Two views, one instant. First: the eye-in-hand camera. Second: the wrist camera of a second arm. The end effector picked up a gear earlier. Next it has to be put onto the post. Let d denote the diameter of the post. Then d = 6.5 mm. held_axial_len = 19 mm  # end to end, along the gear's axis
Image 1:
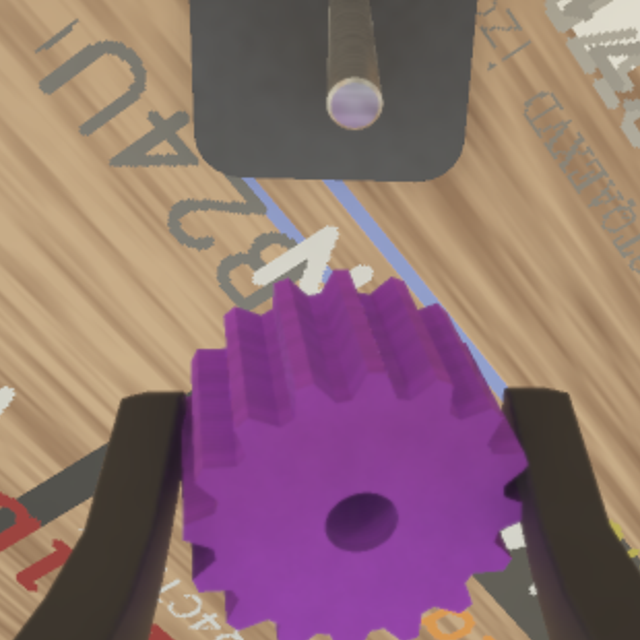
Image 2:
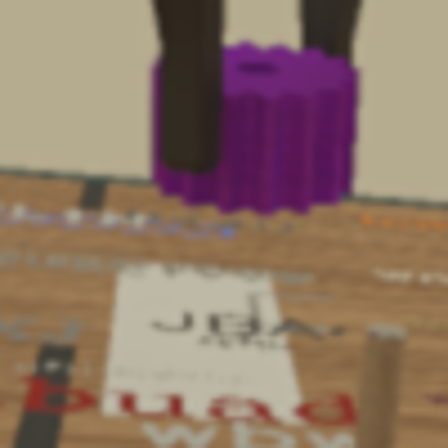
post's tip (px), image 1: (354,105)
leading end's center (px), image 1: (330,399)
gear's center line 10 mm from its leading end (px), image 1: (345,460)
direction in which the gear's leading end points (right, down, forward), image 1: [-0.16, -0.35, 0.92]
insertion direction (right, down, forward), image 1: [0.00, -0.40, 0.92]
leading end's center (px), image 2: (253,181)
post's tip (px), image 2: (386,329)
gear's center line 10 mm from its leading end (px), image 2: (255,121)
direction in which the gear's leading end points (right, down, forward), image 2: [-0.08, 0.93, 0.35]
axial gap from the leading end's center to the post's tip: 17.9 mm
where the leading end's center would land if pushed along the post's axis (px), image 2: (243,290)
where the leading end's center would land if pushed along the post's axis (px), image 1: (330,308)
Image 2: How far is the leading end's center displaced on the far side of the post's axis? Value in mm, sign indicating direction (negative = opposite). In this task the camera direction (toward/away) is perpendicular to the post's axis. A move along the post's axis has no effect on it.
16.3
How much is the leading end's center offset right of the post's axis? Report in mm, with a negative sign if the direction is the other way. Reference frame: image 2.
-22.9
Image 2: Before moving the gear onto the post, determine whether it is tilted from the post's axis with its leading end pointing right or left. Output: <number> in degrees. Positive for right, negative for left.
2
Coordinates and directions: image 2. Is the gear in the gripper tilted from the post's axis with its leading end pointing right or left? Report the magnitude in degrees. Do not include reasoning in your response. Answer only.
2° right
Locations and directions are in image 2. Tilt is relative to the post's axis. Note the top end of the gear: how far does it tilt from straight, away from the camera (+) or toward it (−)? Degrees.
-9°
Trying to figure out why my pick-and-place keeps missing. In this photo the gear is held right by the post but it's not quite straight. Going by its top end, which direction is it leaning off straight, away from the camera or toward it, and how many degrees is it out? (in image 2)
Toward the camera, 9°
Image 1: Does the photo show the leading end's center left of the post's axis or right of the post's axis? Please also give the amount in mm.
3.3 mm left
